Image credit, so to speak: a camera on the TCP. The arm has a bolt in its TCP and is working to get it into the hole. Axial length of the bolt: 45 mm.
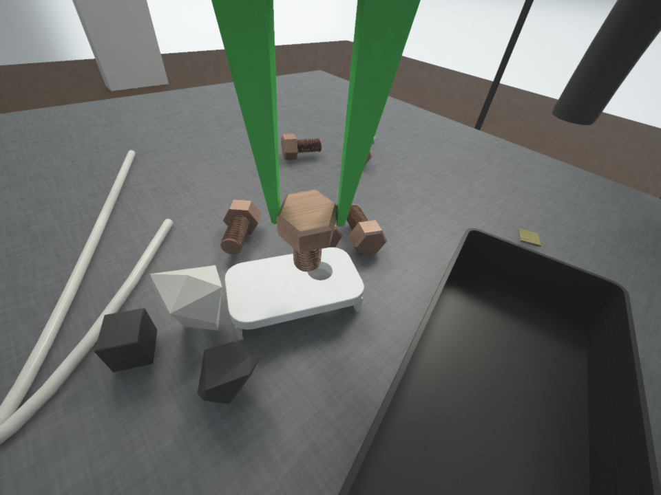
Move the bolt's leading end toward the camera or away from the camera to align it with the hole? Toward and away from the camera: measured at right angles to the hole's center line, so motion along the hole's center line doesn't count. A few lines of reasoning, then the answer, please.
Tip at (307,260), hole at (320,270)
Gap along the axis ≈ 25.3 mm
Pushed straight in, it lands at (306,288)
Its miss has a component of 18.8 px toward the camera
Scale that way ≈ 1.17 px/mm
Offset = 18.8 / 1.17 = 16.1 mm
Final answer: away
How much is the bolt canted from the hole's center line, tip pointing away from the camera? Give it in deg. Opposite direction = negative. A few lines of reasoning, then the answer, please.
If it were straight, the bolt would be seen about 44° from end-on
It's seen about 30° from end-on
Its top leans 44 - 30 = 14° toward the camera, so its tip points away from the camera
Final answer: 14
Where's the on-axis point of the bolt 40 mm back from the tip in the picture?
(307,216)
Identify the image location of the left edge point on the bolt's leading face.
(294,259)
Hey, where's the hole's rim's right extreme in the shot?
(332,271)
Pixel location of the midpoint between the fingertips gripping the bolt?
(308,222)
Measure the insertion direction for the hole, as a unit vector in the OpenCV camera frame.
[-0.08, 0.73, 0.68]
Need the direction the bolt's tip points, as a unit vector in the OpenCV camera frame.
[-0.07, 0.54, 0.84]
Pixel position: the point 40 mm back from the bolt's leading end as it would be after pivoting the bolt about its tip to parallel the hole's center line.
(309,202)
